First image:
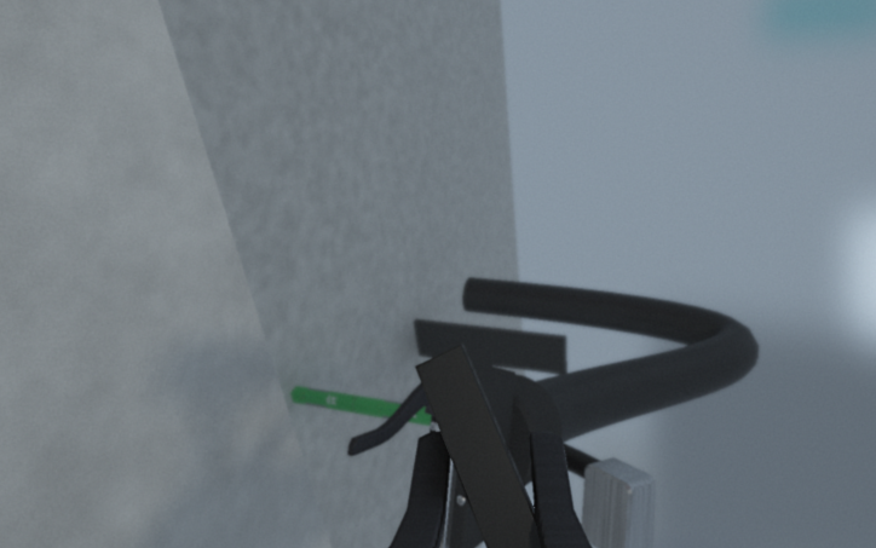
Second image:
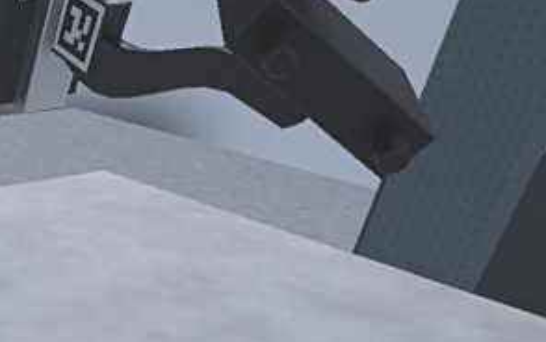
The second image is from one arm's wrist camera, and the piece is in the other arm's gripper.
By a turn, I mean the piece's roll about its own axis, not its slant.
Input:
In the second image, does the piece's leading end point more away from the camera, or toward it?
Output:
Toward

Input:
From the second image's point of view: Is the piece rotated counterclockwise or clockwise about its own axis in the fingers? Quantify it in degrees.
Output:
25 deg clockwise

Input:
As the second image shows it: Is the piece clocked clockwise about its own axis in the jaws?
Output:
Yes
